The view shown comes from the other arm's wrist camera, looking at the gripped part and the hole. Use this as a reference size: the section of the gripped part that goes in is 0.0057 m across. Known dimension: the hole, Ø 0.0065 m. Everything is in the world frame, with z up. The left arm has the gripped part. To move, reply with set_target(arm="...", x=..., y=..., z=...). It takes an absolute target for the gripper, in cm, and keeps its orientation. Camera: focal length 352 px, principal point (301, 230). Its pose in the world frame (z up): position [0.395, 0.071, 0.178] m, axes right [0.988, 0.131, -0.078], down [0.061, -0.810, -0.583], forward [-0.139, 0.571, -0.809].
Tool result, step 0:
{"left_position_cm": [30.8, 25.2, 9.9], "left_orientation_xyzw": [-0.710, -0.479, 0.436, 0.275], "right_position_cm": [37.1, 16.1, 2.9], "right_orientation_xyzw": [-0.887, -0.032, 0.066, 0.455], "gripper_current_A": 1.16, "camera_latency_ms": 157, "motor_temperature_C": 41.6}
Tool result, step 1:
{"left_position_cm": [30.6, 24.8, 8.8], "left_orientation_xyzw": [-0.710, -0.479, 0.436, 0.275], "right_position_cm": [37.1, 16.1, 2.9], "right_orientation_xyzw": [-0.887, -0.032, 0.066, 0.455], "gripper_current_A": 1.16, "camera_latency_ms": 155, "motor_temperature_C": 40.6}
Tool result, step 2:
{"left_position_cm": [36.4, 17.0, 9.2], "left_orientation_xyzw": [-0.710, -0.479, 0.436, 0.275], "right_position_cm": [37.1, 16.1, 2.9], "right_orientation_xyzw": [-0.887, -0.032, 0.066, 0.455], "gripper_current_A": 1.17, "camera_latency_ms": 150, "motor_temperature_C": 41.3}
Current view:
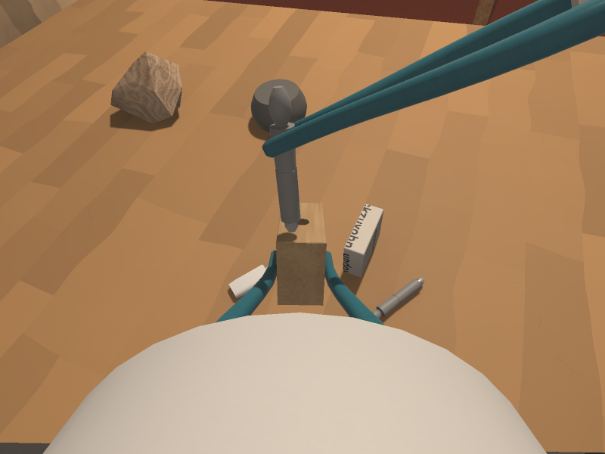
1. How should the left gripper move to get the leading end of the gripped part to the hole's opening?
set_target(arm="left", x=36.6, y=18.1, z=8.4)
